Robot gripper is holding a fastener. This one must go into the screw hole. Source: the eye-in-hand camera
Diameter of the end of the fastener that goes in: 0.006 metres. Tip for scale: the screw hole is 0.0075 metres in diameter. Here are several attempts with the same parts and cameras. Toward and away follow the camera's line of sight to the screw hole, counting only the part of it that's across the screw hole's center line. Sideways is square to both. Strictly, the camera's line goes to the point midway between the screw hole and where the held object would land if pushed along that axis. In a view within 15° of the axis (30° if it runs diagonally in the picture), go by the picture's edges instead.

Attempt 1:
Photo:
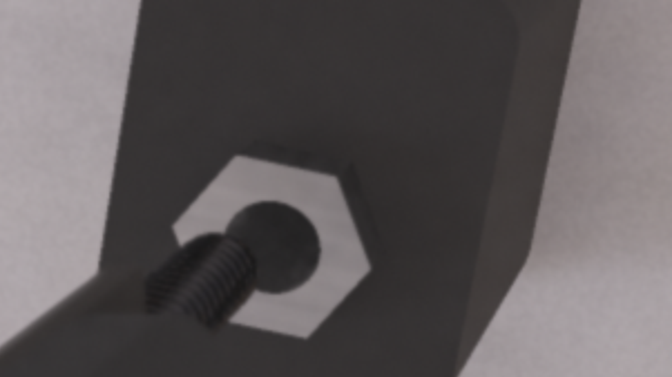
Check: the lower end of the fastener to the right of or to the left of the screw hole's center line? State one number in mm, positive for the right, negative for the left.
0.3
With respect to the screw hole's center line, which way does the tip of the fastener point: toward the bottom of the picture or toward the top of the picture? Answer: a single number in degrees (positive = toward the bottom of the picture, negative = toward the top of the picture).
0
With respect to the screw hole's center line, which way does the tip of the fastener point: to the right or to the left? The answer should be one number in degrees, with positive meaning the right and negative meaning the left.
-1
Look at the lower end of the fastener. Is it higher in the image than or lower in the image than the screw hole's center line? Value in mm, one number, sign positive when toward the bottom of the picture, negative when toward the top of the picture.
-2.2
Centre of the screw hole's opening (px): x=271, y=247
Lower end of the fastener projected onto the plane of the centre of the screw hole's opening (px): x=274, y=219

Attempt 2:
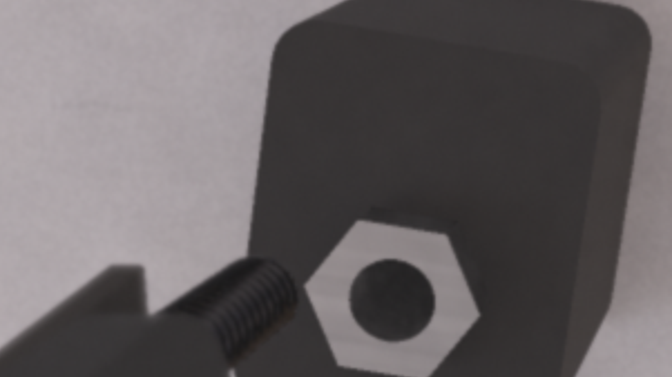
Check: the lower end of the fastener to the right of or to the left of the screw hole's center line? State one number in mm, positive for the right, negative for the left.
-1.0
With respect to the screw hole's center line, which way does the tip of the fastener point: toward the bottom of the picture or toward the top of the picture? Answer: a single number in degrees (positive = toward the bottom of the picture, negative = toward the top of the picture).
2
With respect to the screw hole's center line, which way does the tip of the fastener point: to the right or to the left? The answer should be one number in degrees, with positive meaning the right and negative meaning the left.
3
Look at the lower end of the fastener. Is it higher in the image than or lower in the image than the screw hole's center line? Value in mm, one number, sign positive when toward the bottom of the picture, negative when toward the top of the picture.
-9.7
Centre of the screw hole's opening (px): x=392, y=300
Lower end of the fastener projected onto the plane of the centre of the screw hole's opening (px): x=376, y=191

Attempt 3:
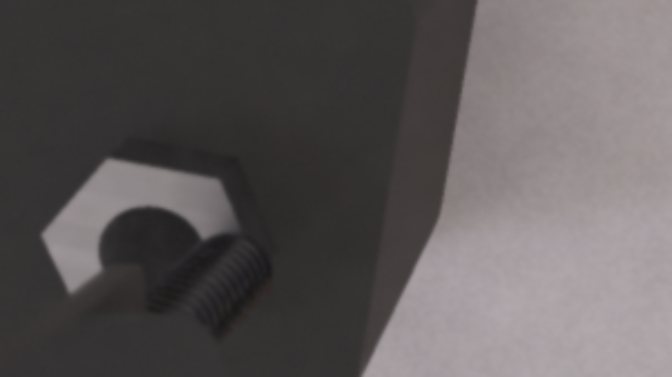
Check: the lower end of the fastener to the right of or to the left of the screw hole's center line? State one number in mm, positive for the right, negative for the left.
6.2
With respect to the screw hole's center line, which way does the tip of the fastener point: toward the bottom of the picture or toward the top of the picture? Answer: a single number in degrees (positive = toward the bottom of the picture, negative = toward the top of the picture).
6
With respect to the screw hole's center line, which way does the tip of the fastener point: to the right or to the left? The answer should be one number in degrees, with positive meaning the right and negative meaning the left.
3
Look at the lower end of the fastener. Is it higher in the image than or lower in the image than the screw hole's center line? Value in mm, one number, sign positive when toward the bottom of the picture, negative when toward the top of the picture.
0.4
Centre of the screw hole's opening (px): x=152, y=254
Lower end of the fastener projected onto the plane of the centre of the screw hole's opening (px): x=241, y=258

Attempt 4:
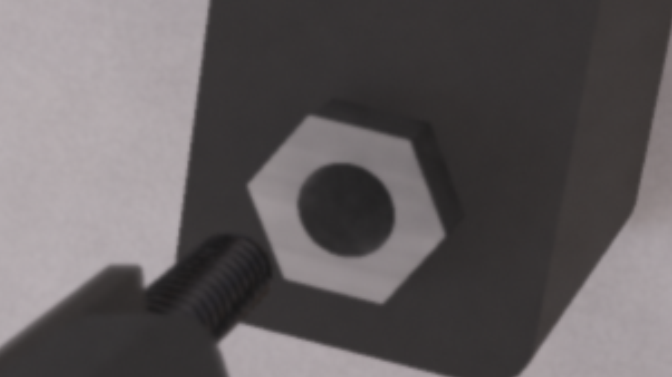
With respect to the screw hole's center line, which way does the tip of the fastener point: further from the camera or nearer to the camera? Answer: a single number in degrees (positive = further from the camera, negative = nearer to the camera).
7
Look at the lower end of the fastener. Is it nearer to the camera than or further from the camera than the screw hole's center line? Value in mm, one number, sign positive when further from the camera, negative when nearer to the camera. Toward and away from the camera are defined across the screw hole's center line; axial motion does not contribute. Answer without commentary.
4.6
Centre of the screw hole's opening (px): x=346, y=210
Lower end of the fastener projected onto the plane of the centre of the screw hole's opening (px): x=284, y=227

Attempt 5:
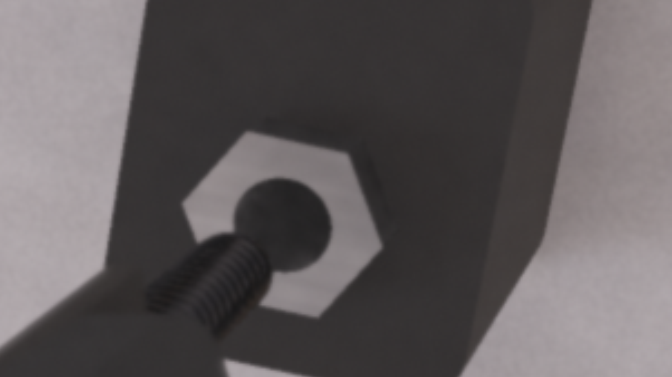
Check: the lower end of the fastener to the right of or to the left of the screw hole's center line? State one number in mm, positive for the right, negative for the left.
0.0
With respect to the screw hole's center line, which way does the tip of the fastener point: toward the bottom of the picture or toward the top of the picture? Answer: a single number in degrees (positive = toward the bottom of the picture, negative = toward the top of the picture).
0
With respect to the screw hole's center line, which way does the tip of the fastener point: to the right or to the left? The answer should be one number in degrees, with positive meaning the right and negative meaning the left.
0
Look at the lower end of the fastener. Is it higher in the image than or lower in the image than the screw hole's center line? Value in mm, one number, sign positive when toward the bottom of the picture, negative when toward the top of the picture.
0.0
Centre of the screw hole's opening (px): x=282, y=225
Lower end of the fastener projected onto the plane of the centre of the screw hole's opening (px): x=282, y=225

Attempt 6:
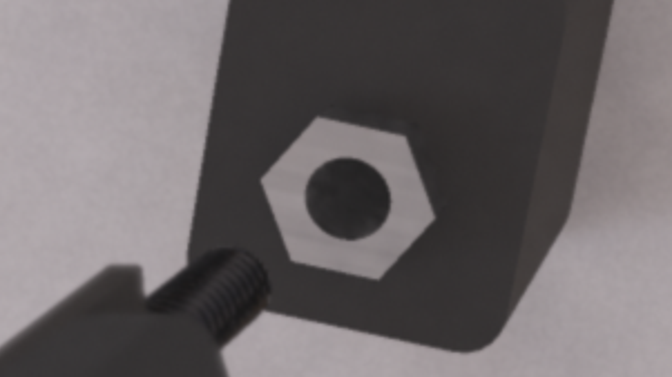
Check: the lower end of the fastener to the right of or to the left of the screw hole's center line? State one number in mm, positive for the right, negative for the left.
0.9
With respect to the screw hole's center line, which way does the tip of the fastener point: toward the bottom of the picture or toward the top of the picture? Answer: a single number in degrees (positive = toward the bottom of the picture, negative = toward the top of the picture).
2
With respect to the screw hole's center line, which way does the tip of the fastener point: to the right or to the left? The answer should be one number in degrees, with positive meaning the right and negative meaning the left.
0
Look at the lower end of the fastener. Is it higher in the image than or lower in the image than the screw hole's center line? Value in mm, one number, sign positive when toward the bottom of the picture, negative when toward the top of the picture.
-2.7
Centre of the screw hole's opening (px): x=348, y=199
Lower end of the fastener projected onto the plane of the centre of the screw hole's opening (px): x=356, y=168

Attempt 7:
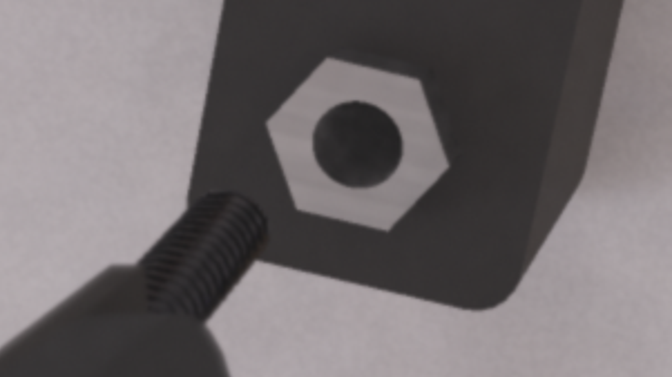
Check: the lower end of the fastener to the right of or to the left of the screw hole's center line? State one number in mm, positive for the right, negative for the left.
-2.0
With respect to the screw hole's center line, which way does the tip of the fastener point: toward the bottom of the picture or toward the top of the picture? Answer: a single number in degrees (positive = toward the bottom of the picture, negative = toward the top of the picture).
-6
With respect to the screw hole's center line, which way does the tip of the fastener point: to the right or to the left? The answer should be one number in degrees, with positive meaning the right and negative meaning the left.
0
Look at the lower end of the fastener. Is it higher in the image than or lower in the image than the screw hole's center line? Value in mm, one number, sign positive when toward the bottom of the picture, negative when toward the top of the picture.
-0.4
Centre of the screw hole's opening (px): x=357, y=145
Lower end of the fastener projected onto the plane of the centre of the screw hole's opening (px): x=332, y=140

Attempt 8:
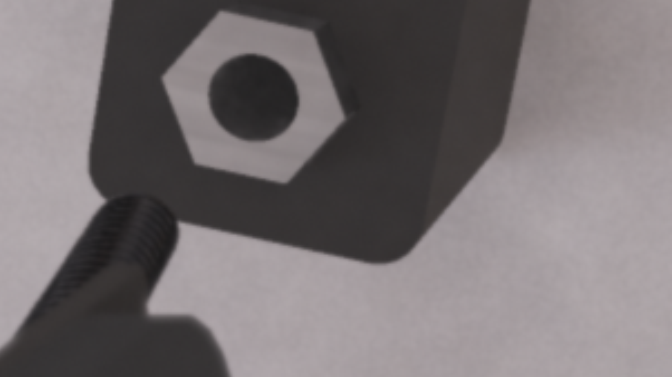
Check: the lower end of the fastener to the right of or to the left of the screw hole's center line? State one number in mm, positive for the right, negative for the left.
0.3
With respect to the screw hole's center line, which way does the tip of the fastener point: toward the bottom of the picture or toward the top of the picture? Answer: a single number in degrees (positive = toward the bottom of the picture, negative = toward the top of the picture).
-6
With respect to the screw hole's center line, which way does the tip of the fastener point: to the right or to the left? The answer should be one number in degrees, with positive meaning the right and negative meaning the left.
-9
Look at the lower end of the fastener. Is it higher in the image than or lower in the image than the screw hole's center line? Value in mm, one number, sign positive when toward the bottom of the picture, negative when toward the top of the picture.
3.5
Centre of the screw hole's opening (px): x=253, y=98
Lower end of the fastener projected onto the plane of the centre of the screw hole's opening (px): x=260, y=139
